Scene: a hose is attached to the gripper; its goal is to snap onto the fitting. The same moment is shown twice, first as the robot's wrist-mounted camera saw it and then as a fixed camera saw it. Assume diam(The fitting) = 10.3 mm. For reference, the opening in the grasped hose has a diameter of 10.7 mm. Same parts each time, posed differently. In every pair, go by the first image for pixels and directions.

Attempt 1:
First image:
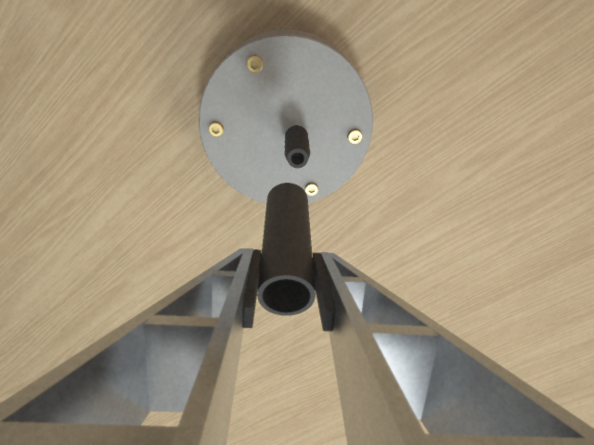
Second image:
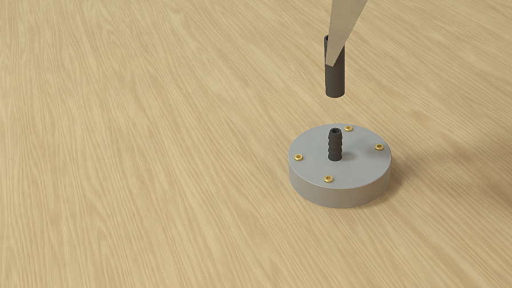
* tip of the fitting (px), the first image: (297, 158)
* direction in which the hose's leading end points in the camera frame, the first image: [0.00, -0.58, 0.82]

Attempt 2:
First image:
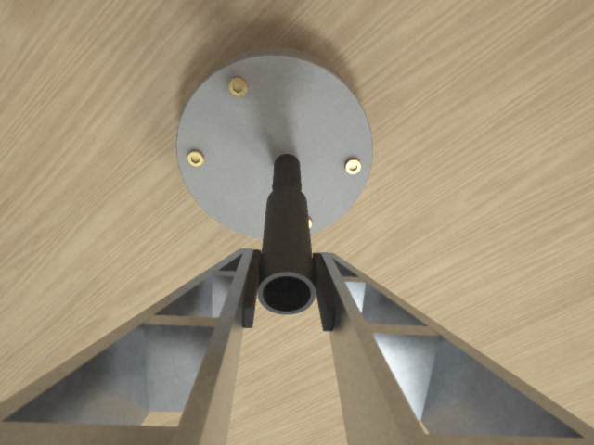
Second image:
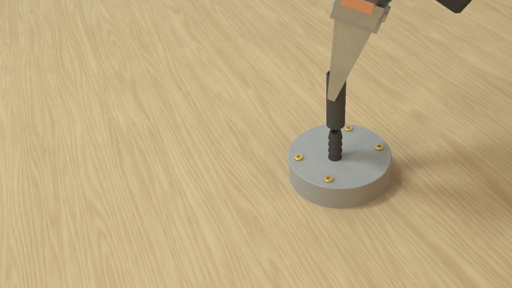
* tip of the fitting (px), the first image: (286, 195)
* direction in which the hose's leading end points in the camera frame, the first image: [-0.01, -0.54, 0.84]
